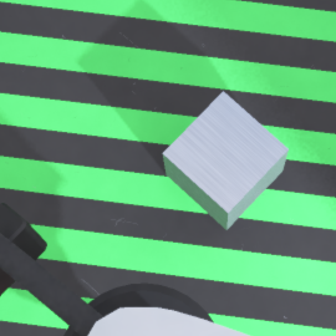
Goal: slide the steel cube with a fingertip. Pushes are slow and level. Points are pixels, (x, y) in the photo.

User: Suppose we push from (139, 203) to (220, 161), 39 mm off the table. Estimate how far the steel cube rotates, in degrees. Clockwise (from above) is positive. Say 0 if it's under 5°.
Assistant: 0
